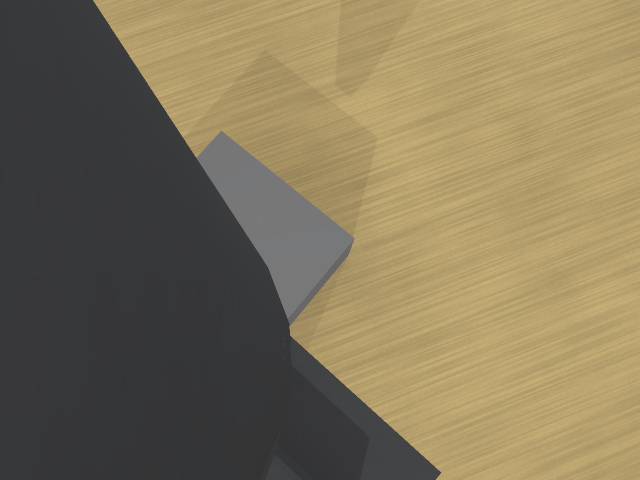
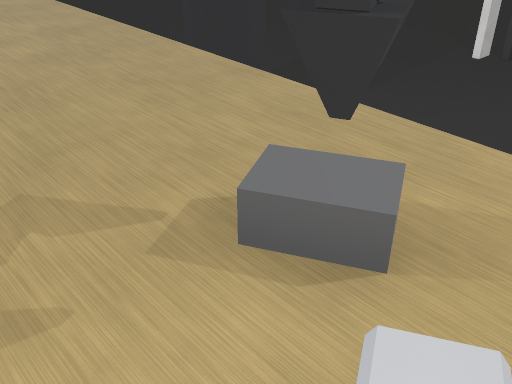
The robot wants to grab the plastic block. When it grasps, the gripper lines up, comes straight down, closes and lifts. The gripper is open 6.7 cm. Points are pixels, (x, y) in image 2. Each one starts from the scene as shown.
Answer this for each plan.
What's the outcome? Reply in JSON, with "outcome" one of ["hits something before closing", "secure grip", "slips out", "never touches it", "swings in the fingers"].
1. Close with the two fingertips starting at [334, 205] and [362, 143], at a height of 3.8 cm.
{"outcome": "never touches it"}
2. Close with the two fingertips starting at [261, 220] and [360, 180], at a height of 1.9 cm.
{"outcome": "hits something before closing"}
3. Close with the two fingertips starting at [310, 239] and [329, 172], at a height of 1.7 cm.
{"outcome": "secure grip"}
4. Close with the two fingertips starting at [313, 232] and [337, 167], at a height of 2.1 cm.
{"outcome": "secure grip"}
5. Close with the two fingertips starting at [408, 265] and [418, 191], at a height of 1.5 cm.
{"outcome": "slips out"}
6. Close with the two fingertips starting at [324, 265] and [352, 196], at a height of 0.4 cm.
{"outcome": "secure grip"}
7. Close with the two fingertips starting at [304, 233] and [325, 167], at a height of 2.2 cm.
{"outcome": "secure grip"}
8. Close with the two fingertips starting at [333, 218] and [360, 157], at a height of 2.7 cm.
{"outcome": "secure grip"}
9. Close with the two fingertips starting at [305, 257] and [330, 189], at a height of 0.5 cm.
{"outcome": "secure grip"}
